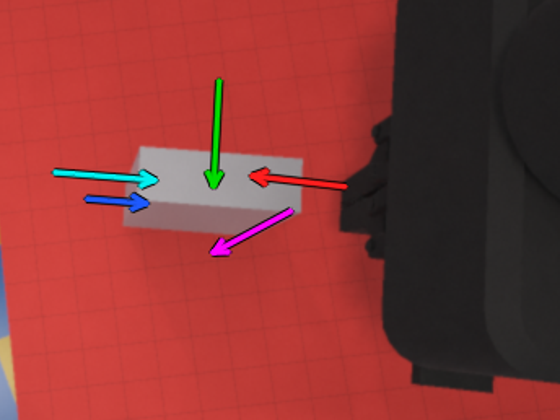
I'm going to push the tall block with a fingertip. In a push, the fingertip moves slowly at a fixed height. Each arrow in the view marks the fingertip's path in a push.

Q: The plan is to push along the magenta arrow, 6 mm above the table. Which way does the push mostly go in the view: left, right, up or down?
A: left

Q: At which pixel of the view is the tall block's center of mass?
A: (202, 196)

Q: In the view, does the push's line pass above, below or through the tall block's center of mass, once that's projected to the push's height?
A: Below it

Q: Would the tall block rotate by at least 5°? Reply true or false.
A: true
